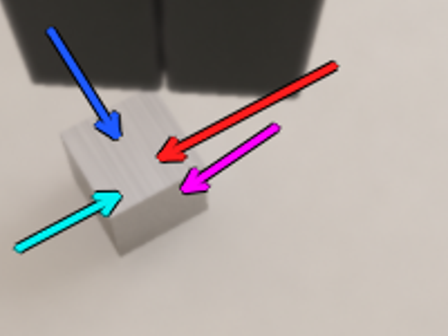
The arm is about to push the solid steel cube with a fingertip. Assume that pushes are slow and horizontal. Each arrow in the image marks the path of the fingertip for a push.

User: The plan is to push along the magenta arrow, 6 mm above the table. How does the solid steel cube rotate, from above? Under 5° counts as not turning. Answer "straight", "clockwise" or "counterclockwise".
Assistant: clockwise
